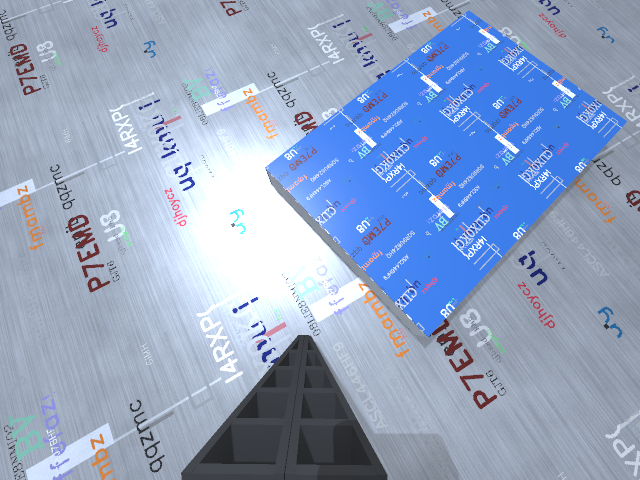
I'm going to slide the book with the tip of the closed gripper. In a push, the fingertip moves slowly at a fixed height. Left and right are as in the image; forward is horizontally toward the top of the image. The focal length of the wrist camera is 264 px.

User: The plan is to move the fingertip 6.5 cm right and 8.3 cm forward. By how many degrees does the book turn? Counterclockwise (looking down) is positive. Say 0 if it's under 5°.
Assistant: 0
